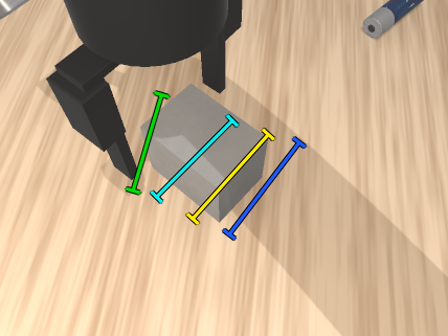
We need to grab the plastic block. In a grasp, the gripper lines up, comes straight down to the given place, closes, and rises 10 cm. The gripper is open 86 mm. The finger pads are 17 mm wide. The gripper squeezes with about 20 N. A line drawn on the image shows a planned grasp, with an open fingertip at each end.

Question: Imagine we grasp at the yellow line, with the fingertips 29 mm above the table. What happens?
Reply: It's held firmly, and lifts cleanly.
